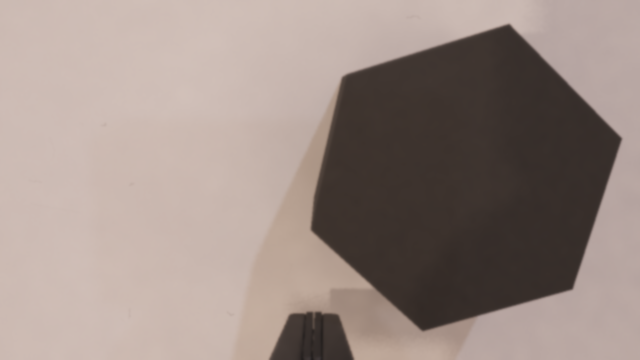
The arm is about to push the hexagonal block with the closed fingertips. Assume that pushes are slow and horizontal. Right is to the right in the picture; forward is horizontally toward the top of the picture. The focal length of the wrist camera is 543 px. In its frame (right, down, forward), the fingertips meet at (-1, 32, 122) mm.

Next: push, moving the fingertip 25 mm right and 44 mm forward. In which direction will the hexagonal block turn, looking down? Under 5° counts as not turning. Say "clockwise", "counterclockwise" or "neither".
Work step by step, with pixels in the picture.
The push goes from (314, 322) to (429, 126).
In the picture, it goes mostly up.
The center of mass is at (445, 171).
The push's line passes left of the center of mass.
Pushing up, left of the center of mass, turns it clockwise.
Answer: clockwise
